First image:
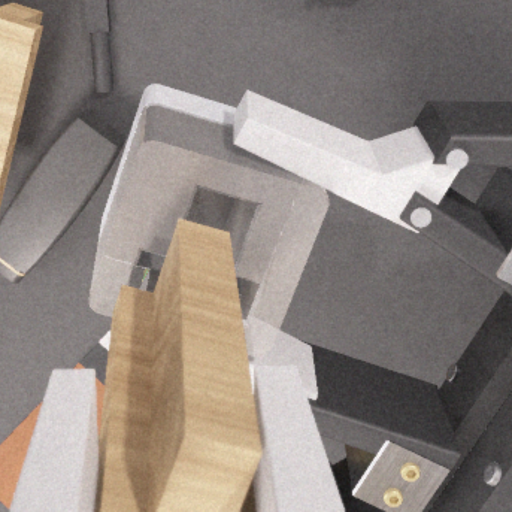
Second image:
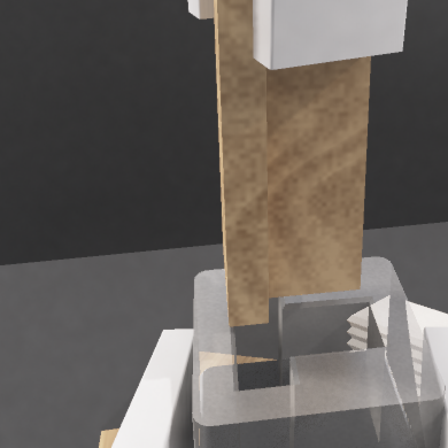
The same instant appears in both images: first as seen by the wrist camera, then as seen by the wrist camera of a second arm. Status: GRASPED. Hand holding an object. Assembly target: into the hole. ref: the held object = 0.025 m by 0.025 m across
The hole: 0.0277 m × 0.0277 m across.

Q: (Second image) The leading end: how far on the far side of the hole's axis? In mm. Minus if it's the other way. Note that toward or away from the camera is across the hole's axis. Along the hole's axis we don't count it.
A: 4

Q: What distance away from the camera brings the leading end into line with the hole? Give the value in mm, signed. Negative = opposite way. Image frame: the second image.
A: -4

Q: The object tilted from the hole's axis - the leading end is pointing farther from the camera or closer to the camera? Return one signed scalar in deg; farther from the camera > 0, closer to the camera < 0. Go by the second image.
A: 0

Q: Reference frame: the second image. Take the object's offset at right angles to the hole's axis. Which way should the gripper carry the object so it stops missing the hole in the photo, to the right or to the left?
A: It should carry it to the right.

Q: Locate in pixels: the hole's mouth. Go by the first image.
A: (207, 252)

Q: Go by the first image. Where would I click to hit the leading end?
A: (186, 277)

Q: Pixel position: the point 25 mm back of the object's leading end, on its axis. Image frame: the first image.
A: (189, 344)

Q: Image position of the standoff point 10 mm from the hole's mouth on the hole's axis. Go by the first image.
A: (209, 275)

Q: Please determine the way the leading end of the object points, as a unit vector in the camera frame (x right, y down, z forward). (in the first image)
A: [-0.03, -0.27, 0.96]

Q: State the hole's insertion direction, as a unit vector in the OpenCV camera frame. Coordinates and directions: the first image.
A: [-0.02, -0.27, 0.96]

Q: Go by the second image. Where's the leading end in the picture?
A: (291, 278)

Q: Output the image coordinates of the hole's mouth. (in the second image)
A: (307, 326)

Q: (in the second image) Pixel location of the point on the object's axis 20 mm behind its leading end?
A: (291, 186)

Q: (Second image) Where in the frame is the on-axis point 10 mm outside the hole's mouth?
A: (307, 283)

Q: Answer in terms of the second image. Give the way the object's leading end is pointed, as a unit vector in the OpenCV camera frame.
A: [-0.02, 0.93, 0.36]

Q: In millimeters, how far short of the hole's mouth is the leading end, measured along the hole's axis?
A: 9 mm

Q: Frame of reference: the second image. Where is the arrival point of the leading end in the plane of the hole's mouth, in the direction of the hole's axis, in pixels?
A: (290, 314)

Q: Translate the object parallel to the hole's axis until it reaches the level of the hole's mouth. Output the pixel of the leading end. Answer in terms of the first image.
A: (185, 257)

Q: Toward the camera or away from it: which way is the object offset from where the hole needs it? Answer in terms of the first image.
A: Away

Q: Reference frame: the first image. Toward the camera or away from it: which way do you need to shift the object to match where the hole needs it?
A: Toward

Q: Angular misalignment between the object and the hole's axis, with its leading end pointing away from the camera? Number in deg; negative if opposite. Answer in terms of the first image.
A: 0
